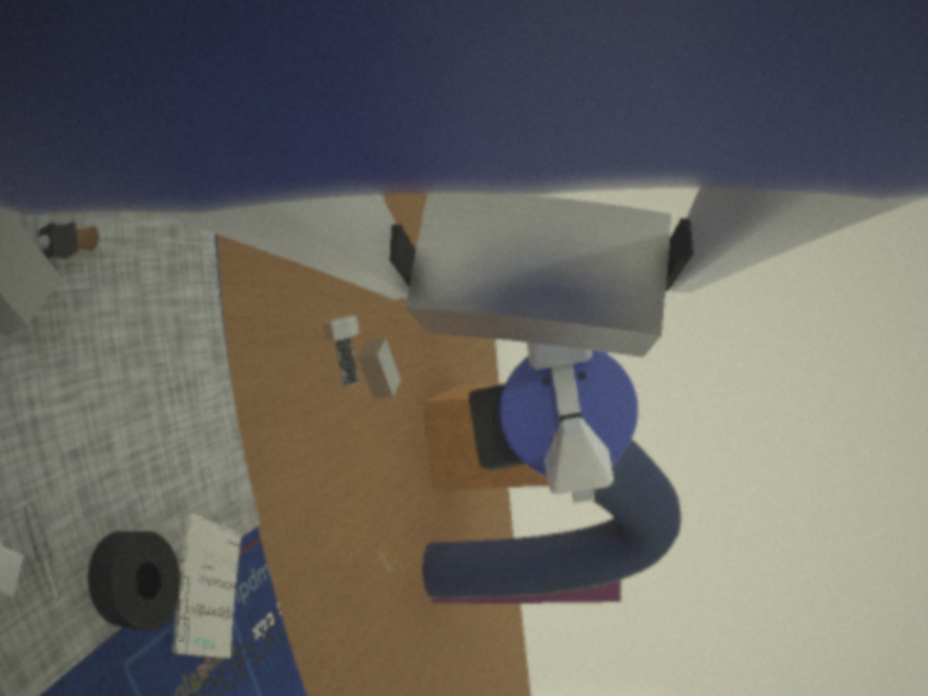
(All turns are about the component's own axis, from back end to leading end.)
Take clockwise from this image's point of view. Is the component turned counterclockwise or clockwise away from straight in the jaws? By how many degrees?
clockwise, 8 deg
